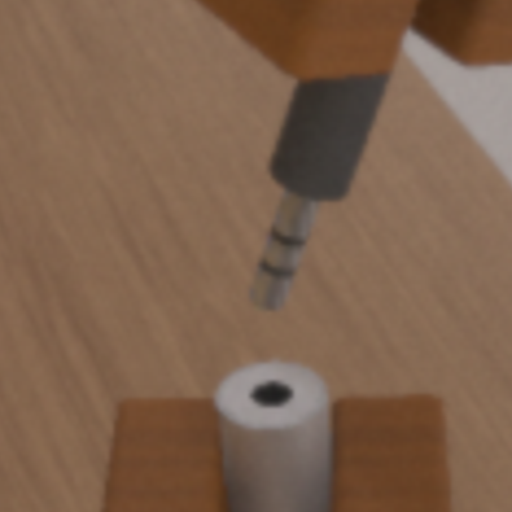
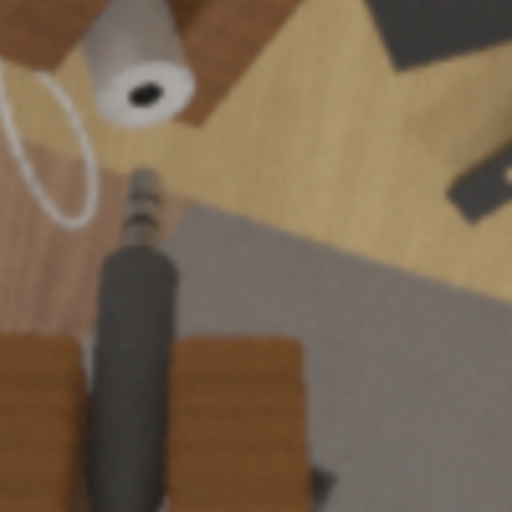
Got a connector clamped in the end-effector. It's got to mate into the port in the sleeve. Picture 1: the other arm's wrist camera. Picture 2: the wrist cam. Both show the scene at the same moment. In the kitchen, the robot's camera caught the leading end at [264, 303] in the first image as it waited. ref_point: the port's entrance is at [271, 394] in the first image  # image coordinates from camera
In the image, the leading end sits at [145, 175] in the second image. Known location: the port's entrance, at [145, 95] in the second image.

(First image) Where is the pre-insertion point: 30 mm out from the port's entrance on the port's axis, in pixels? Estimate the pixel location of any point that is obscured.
[250, 113]
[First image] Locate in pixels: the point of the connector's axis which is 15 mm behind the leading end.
[311, 169]
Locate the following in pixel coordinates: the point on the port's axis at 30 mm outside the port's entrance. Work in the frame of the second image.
[223, 333]
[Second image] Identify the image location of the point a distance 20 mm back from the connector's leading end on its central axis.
[136, 318]
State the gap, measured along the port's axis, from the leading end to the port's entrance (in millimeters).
8.1
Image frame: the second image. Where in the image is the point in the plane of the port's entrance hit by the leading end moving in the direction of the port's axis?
[126, 116]
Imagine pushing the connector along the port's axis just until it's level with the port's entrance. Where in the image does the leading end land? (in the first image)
[270, 371]
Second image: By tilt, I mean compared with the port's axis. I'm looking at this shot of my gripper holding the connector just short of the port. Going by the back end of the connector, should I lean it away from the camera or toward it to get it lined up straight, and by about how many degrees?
Away from the camera, 14.2°
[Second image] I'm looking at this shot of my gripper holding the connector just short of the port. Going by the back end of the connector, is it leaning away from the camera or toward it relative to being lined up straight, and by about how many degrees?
Toward the camera, 14.2°
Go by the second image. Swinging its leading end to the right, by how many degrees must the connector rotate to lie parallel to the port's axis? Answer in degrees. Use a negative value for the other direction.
-13.8
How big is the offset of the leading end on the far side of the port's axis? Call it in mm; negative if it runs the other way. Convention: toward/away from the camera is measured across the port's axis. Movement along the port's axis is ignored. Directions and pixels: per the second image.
+2.5
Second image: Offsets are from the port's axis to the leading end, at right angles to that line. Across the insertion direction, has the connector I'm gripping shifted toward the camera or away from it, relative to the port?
It has shifted away from the camera.
